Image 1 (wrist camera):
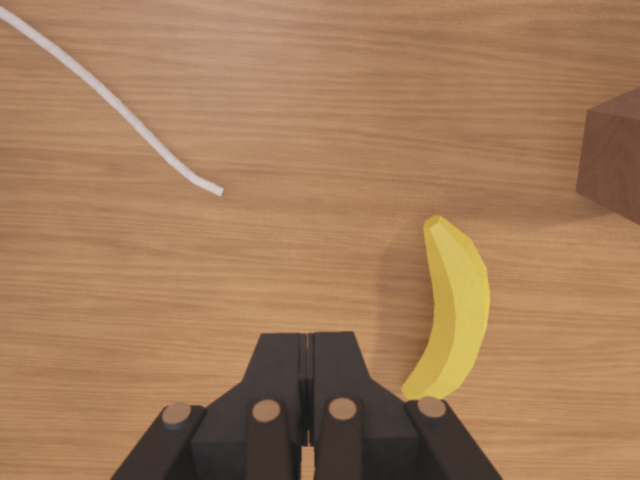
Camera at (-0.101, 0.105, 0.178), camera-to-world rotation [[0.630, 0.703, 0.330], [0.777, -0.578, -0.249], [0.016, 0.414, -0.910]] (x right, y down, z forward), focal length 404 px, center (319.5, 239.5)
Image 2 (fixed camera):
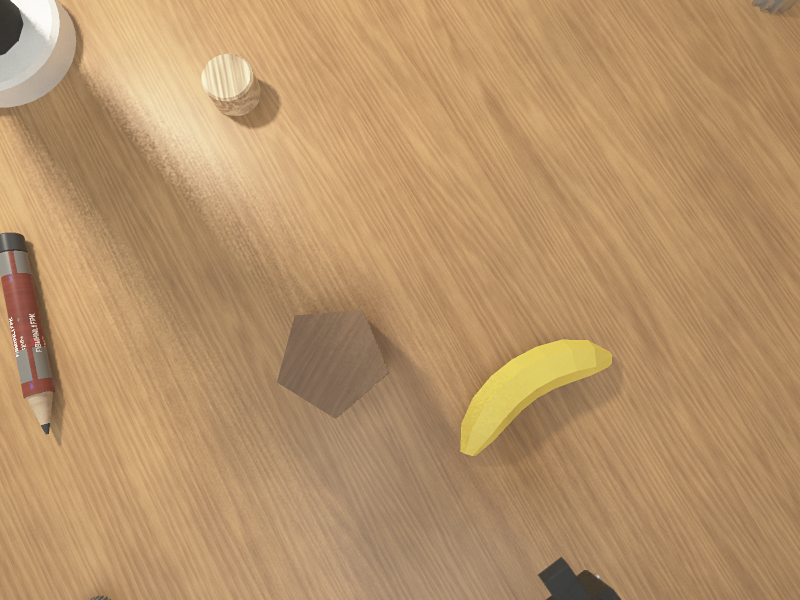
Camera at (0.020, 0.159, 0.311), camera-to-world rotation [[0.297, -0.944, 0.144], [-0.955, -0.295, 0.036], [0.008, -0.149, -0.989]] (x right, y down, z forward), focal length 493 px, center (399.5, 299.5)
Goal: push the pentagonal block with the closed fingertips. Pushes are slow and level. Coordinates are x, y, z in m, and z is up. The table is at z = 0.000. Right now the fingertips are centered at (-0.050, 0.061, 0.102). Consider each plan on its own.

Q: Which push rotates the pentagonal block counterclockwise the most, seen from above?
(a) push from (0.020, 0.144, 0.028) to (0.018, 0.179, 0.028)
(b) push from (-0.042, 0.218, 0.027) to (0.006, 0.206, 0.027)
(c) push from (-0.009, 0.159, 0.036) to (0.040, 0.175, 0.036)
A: (c)

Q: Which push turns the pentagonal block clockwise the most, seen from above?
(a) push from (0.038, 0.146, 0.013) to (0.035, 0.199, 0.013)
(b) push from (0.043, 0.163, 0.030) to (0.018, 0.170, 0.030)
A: (b)

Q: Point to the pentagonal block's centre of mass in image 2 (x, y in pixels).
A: (336, 360)
